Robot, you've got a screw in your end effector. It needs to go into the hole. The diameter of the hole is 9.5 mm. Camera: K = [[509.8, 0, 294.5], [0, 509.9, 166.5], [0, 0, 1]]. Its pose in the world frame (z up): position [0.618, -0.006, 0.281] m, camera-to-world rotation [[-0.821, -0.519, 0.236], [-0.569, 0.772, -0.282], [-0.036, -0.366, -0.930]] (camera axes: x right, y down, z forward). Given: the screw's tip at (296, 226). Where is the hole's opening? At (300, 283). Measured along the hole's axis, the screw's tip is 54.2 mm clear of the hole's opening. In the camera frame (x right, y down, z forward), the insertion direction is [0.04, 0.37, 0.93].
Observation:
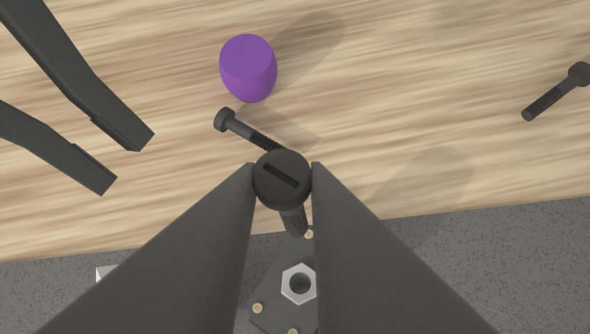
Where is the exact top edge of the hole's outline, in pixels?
(300, 272)
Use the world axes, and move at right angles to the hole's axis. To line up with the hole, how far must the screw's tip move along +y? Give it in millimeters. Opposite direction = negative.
+8.9
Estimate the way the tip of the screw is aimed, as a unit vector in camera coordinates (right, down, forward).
[0.08, 0.36, 0.93]
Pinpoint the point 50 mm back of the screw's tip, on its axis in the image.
(280, 175)
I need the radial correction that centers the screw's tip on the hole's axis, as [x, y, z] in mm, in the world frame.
[-5.8, 8.9, 0.0]
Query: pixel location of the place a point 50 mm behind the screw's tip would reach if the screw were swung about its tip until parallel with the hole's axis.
(290, 174)
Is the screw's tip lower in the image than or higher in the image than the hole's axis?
higher
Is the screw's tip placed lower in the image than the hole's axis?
no
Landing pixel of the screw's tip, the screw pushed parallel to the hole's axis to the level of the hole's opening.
(300, 258)
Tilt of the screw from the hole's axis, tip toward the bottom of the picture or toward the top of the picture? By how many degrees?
0 deg
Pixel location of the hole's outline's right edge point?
(311, 283)
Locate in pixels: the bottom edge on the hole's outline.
(300, 294)
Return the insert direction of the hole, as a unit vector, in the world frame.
[0.00, 0.00, -1.00]
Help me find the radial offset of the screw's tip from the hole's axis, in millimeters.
10.6 mm
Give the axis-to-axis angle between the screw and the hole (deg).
3 deg
